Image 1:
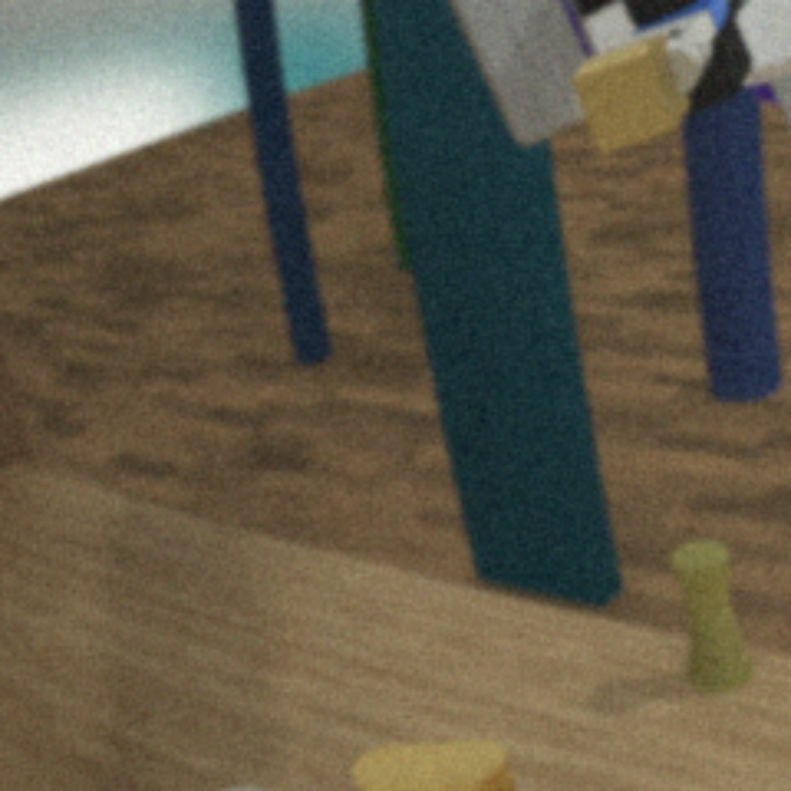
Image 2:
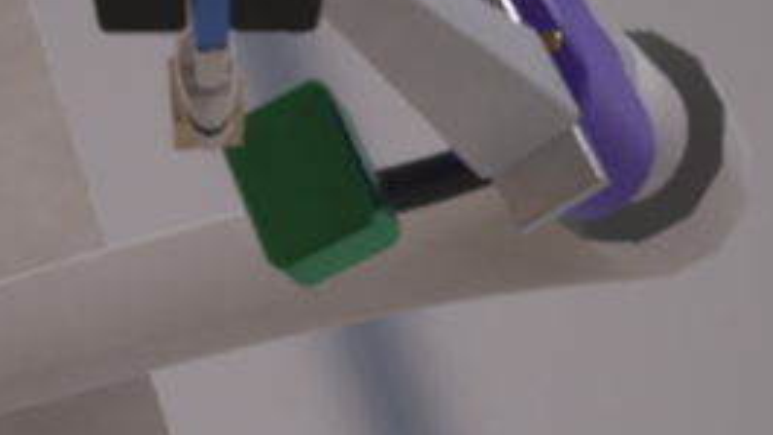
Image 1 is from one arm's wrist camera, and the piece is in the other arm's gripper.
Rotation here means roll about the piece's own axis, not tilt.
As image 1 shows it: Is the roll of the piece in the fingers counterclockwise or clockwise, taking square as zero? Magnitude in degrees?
5° clockwise
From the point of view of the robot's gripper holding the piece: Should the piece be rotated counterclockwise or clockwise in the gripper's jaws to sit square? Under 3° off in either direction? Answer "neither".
clockwise
